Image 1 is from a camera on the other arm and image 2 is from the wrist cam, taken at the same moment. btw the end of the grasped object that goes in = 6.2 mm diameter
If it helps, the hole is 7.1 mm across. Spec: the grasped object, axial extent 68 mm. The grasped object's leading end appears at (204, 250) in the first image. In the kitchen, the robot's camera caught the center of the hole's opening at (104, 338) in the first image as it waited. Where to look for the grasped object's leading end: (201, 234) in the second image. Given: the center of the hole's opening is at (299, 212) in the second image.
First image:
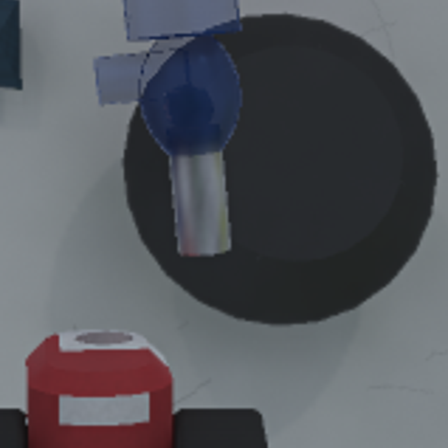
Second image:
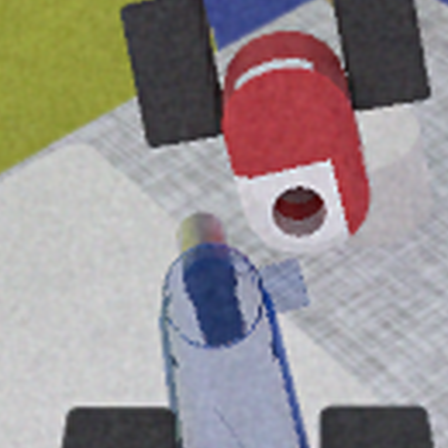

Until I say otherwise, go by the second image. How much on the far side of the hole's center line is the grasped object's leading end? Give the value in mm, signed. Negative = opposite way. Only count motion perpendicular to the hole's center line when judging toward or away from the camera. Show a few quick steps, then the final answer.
The second image: leading end at (201, 234), hole at (299, 212)
The first image: leading end at (204, 250), hole at (104, 338)
Let g be the gap along the axis, d the offset away from the second image's camera, and s the offset to the right in the second image
s ≈ -12.4 mm
In the second image it looks 1.9 mm out along the axis: 0.39 g + 0.92 d + 0.06 s = 1.9
In the first image it looks 10.1 mm out along the axis: 0.98 g + 0.22 d + 0.04 s = 10.1
Solving: g = 11.2 mm, d = -1.9 mm
Answer: -1.9

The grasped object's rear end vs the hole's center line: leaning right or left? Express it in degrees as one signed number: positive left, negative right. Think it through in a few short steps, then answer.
Leading end at (201, 234)
50 mm back along its center line: (237, 426)
If it were straight, that would be at (192, 437)
The difference has a component of 45.3 px right
At about 10.03 px/mm, that's 45.3 / 10.03 = 4.5 mm
Its rear end leans asin(4.5 / 50) = 5° that way, so its leading end points left
Answer: -5

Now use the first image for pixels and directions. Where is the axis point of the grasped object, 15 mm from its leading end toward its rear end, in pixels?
(192, 124)

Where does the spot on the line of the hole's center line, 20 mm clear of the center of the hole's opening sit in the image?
(102, 174)

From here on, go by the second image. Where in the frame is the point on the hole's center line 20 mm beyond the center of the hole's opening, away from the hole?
(304, 277)

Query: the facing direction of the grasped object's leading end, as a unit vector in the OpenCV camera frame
[-0.07, -0.50, 0.86]

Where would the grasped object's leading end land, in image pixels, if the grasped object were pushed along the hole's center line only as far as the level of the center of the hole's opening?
(203, 199)

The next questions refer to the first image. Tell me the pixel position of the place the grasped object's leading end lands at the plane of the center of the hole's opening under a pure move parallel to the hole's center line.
(204, 344)

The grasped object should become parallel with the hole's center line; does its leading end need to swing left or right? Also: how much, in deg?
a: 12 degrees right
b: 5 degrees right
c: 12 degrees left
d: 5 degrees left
d
